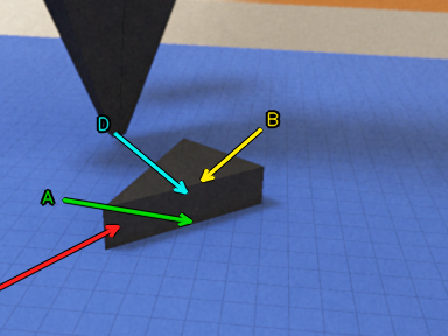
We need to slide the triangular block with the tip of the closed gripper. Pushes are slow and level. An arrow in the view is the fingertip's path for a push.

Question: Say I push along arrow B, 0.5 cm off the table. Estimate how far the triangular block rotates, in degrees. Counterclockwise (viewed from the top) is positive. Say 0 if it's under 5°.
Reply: 0
